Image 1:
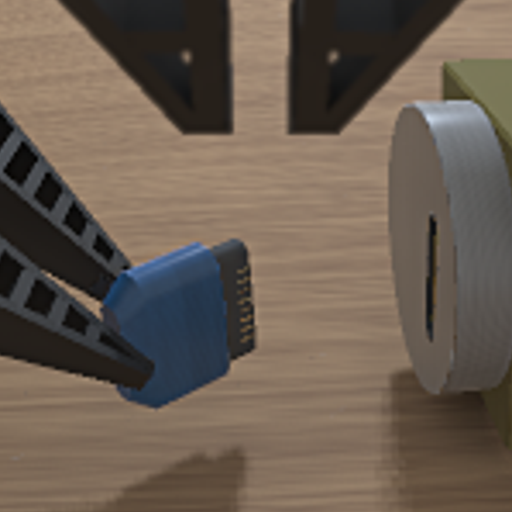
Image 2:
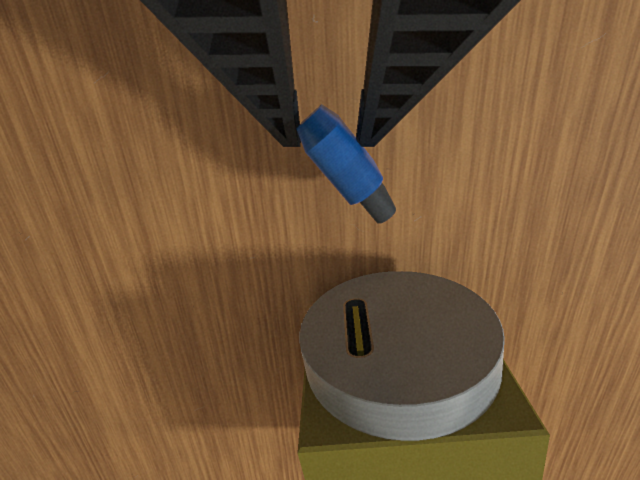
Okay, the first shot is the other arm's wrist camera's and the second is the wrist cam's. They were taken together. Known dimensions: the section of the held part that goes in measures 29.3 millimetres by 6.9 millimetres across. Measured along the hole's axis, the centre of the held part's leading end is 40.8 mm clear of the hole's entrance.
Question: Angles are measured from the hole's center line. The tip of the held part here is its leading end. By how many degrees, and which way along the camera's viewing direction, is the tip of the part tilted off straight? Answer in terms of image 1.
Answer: 27° away from the camera
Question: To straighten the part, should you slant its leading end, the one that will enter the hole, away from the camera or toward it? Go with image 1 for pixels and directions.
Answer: toward
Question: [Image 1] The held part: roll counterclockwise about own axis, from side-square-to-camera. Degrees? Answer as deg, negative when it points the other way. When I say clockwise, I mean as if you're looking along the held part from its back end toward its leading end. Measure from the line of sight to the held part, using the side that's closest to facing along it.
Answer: -35
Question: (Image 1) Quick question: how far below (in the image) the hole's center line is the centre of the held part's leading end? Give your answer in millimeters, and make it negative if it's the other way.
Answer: 0.2
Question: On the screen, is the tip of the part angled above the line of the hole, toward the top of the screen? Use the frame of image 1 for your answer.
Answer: Yes
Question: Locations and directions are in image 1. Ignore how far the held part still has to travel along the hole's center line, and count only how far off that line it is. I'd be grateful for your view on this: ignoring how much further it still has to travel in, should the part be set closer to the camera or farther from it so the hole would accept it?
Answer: closer
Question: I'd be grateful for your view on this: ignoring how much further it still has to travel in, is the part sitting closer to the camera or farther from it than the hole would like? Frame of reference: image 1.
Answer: farther
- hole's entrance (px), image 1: [431, 277]
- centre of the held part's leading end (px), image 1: [244, 295]
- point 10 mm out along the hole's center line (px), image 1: [387, 281]
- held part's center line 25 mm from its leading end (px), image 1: [154, 336]
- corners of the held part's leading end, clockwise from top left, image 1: [230, 234], [248, 244], [258, 354], [240, 342]
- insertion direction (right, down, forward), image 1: [0.99, -0.10, 0.03]
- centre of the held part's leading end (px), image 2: [381, 203]
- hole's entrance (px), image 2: [357, 324]
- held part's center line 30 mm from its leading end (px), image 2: [320, 128]
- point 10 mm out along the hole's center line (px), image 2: [354, 301]
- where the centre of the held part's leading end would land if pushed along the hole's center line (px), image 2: [390, 307]
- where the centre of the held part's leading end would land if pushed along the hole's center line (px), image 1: [417, 280]
